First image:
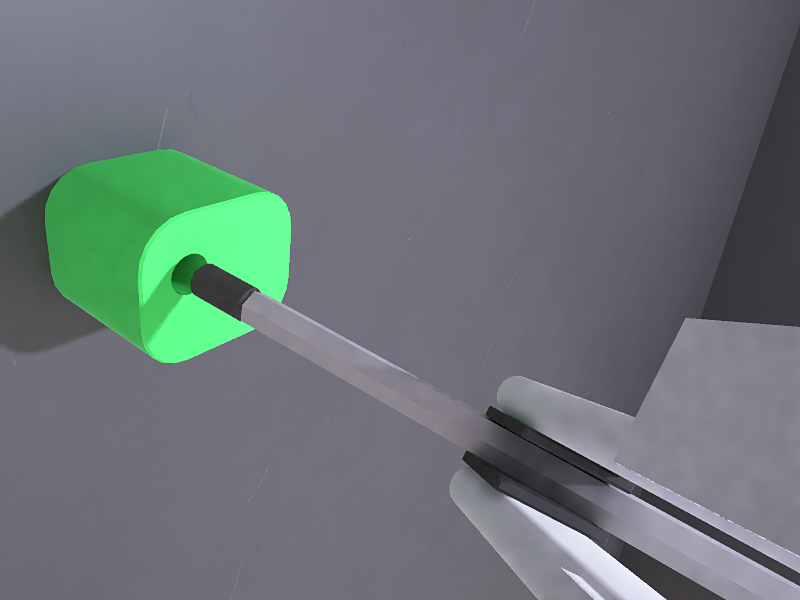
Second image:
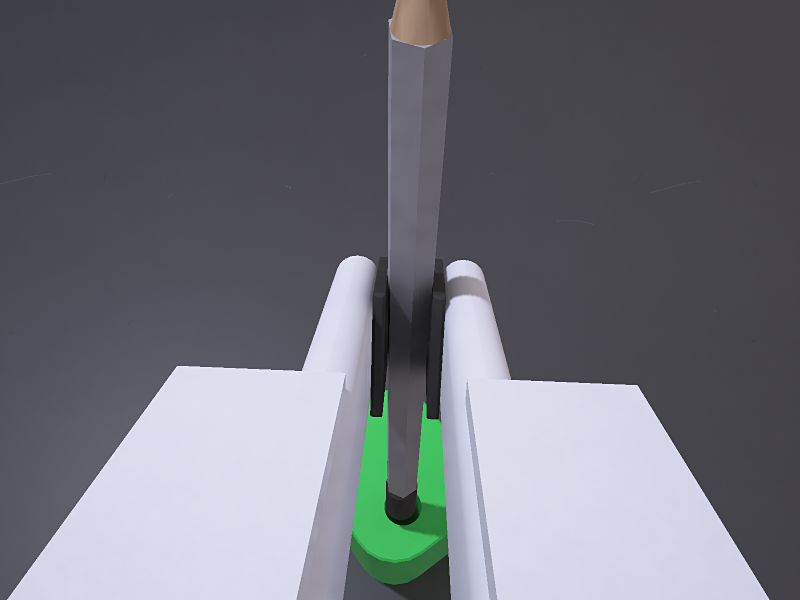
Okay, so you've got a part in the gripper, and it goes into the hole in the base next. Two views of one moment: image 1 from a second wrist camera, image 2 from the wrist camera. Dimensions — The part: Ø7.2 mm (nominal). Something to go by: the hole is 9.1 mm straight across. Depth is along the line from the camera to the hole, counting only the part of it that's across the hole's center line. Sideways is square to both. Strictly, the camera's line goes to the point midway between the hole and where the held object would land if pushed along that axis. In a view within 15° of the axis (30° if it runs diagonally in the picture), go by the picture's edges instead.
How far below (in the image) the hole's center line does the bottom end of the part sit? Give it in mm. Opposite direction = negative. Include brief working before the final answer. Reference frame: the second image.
Leading end at (400, 506), hole at (402, 506)
Gap along the axis ≈ 4.0 mm
Pushed straight in, it lands at (400, 511)
Its miss has a component of 4.5 px toward the bottom of the picture
Scale that way ≈ 4.14 px/mm
Offset = 4.5 / 4.14 = 1.1 mm
Answer: 1.1

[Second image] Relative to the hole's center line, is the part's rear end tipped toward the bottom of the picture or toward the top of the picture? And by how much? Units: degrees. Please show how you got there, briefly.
Leading end at (400, 506)
50 mm back along its center line: (405, 402)
If it were straight, that would be at (403, 437)
The difference has a component of 35.8 px toward the top of the picture
At about 5.22 px/mm, that's 35.8 / 5.22 = 6.9 mm
Its rear end leans asin(6.9 / 50) = 8° that way, so its leading end points toward the bottom of the picture
Answer: up, 8°

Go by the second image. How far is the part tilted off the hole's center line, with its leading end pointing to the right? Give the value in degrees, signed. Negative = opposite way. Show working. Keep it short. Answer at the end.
Leading end at (400, 506)
50 mm back along its center line: (405, 402)
If it were straight, that would be at (403, 437)
The difference has a component of 1.7 px to the right
At about 5.49 px/mm, that's 1.7 / 5.49 = 0.3 mm
Its rear end leans asin(0.3 / 50) = 0° that way
Answer: 0
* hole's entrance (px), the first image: (190, 274)
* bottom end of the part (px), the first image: (200, 277)
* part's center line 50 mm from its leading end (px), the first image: (408, 394)
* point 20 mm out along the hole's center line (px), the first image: (256, 312)
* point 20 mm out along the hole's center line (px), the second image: (404, 483)
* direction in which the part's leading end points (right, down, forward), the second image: [-0.01, 0.62, 0.79]
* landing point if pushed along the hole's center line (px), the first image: (187, 270)
